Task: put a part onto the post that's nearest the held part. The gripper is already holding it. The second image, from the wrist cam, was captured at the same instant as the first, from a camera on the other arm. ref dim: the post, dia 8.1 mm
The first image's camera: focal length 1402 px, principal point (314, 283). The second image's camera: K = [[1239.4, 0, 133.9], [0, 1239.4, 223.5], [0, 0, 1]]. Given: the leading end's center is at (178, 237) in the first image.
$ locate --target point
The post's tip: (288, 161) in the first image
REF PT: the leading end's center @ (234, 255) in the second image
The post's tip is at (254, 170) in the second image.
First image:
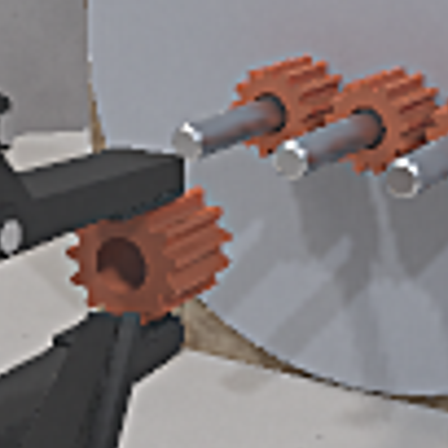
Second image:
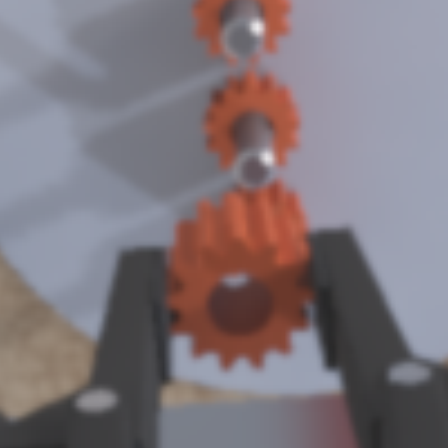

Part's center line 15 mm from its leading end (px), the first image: (136, 258)
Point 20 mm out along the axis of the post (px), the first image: (238, 183)
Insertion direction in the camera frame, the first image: [0.48, -0.29, 0.83]
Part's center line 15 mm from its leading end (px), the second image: (238, 292)
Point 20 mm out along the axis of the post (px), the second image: (255, 197)
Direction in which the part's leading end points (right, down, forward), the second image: [0.03, -0.35, 0.93]
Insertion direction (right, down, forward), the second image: [0.08, -0.28, 0.96]
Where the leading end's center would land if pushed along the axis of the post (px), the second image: (234, 185)
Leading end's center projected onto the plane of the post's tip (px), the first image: (299, 182)
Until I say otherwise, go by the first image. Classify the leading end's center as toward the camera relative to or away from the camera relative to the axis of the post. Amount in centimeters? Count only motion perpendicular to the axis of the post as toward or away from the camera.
0.03 cm toward
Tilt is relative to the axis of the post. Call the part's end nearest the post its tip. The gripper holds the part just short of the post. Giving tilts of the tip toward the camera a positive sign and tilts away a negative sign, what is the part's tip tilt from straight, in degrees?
-5°
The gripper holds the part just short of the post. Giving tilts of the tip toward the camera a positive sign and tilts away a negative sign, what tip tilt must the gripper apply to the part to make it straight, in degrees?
+5°
